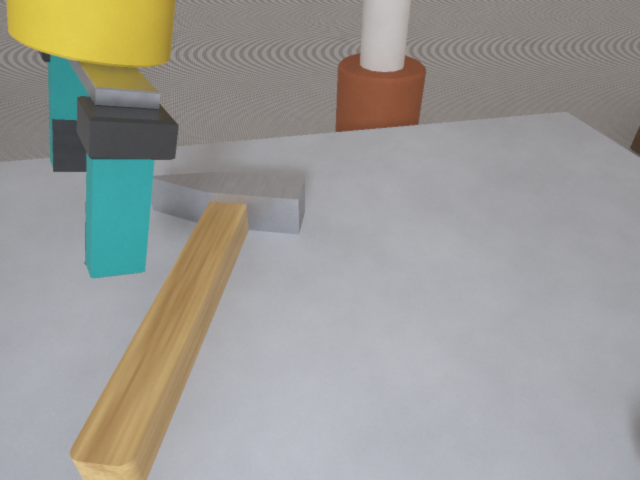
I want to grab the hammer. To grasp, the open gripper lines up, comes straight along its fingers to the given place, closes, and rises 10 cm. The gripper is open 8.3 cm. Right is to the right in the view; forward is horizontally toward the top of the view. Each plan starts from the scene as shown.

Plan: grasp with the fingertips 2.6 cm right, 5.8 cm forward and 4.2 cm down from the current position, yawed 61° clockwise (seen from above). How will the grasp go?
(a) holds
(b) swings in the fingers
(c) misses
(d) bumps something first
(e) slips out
a

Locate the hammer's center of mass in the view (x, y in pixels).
(235, 209)

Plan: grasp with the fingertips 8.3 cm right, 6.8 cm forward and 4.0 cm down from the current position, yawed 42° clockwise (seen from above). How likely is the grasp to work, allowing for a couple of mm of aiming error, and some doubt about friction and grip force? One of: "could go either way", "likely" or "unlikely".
likely

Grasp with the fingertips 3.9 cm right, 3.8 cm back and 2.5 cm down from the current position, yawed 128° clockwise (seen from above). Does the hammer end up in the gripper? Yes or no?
No

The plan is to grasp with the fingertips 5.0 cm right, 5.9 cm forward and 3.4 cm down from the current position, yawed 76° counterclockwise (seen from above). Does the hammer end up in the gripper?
No

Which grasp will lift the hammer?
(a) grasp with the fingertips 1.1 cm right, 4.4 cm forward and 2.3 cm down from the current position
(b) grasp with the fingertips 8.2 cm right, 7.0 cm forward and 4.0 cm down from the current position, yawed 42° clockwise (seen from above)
(b)

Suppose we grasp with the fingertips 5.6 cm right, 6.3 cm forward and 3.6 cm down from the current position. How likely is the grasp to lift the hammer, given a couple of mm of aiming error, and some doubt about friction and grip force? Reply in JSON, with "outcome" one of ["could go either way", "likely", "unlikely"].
{"outcome": "could go either way"}
